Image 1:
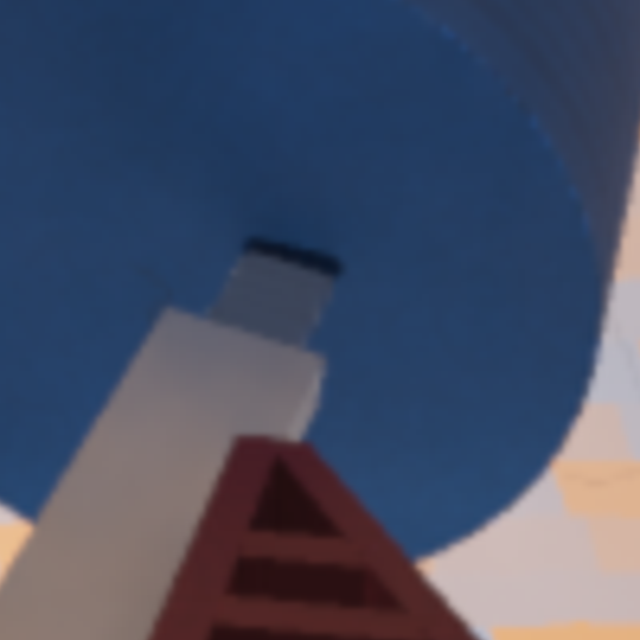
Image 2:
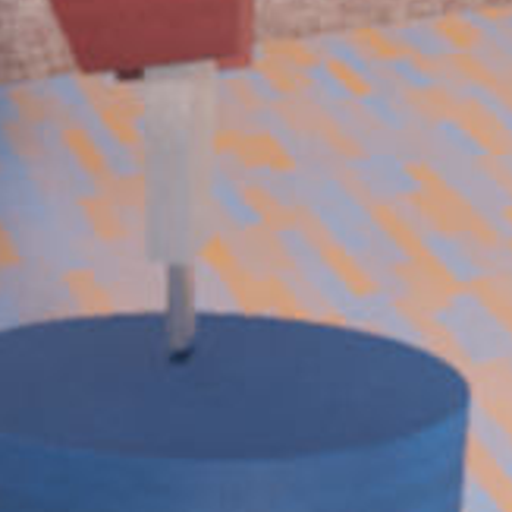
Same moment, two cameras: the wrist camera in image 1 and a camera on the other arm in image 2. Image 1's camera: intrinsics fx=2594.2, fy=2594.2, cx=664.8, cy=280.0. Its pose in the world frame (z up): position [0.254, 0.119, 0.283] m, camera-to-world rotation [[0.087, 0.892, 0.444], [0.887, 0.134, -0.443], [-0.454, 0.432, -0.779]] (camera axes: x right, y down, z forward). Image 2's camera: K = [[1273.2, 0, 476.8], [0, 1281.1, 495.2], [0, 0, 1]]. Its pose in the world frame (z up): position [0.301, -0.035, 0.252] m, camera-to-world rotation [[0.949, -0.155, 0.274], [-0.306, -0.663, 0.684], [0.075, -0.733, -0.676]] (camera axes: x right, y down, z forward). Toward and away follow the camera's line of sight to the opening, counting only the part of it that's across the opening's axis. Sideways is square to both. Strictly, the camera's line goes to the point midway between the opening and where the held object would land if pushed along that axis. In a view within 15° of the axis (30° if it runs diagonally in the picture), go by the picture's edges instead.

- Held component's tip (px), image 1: (288, 273)
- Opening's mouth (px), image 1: (292, 259)
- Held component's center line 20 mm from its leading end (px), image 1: (143, 535)
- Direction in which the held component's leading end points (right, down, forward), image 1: [0.19, -0.55, 0.81]
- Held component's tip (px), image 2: (180, 339)
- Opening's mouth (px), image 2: (180, 355)
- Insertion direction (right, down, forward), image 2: [-0.08, 0.93, 0.35]
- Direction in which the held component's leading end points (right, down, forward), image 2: [-0.10, 0.90, 0.43]
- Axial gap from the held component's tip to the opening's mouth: 1.2 mm
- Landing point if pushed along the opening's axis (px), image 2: (181, 355)
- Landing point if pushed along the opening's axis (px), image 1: (293, 259)
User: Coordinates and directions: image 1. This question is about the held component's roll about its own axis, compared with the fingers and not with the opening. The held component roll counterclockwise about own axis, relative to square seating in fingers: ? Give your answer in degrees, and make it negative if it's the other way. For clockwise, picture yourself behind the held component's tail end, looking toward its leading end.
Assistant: -7
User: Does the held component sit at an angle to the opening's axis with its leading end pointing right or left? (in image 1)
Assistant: Right
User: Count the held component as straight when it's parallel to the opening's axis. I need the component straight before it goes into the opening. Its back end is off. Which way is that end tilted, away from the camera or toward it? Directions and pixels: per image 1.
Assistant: Away from the camera.
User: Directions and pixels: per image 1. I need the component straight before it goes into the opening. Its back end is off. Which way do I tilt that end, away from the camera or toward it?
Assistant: Toward the camera.
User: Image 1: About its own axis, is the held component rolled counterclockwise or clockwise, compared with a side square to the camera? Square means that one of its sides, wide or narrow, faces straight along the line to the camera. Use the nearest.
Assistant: Counterclockwise
